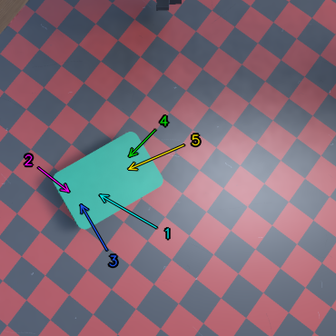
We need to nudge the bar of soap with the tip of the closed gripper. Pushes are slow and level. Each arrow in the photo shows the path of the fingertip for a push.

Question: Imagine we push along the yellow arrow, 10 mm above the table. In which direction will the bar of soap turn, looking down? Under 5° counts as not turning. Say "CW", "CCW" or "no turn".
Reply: no turn
